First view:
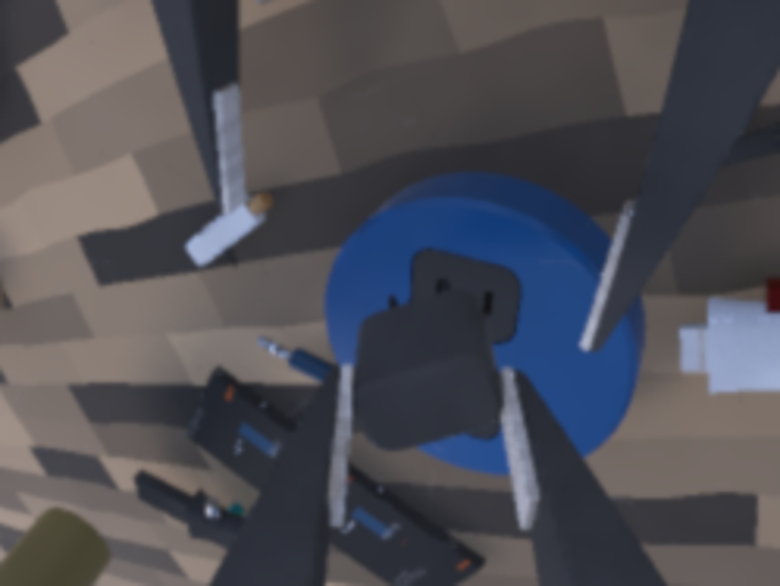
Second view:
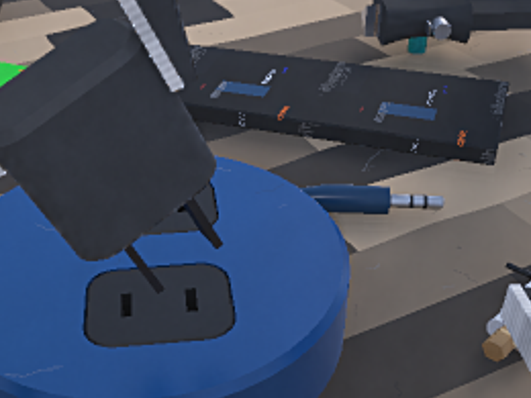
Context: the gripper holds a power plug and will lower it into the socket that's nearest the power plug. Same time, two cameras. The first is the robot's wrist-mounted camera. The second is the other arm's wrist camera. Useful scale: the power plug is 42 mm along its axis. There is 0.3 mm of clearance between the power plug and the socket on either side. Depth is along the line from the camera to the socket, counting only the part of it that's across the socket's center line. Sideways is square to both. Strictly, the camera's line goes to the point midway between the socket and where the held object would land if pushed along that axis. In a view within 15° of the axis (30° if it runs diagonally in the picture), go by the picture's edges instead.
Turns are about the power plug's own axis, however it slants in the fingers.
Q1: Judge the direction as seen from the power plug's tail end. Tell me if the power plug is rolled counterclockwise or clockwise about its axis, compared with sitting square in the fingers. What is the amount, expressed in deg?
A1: 21° counterclockwise
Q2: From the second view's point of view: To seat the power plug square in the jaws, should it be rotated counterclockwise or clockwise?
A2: clockwise
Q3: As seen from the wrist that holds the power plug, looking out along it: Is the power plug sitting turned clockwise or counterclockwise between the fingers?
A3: counterclockwise
